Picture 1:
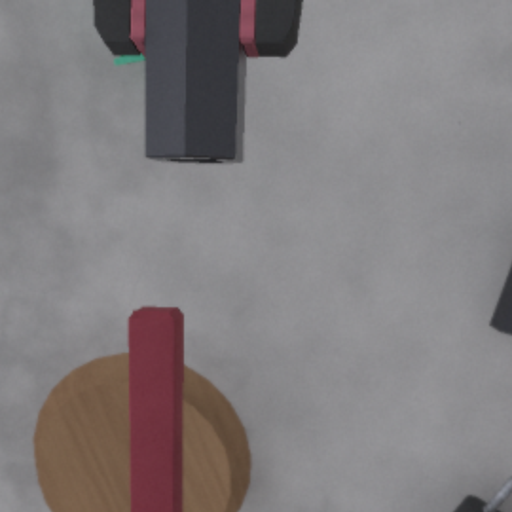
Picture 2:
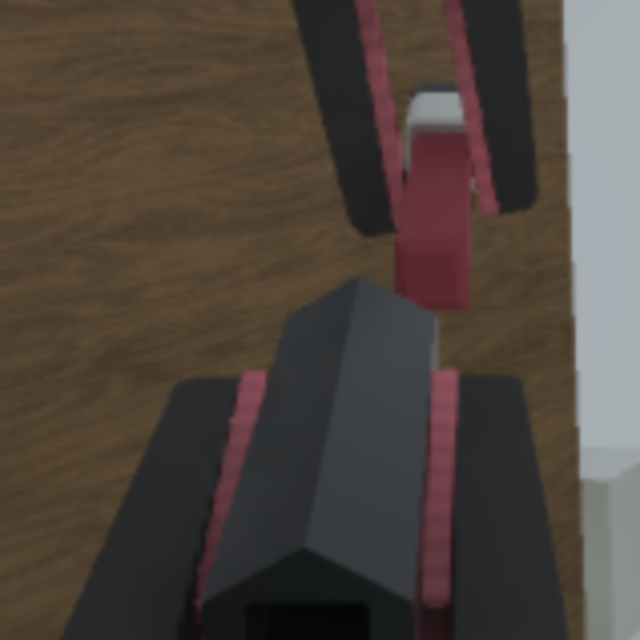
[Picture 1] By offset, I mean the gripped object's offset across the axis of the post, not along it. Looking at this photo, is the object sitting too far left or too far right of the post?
It's sitting too far right.

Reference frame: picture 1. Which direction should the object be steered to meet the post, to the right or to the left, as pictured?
It should be steered to the left.

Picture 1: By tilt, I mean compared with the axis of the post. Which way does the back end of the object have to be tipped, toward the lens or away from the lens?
Toward the lens
